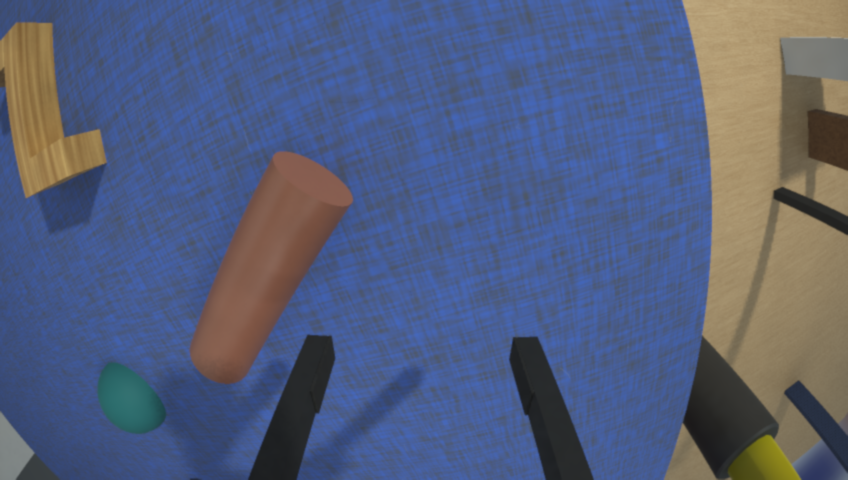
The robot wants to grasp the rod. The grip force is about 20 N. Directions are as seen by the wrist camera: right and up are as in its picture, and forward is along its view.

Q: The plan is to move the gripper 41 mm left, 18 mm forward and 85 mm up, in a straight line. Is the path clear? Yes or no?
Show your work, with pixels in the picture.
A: Path of the gripper's tip: (422, 349) to (321, 122)
Height above the table: 43 mm to -5 mm
After 25 mm, a finger hits the rod at (283, 269).
Answer: No

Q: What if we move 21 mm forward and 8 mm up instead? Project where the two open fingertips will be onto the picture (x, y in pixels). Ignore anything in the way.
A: (345, 313) and (499, 314)

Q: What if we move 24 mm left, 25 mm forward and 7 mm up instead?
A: (292, 311) and (439, 315)
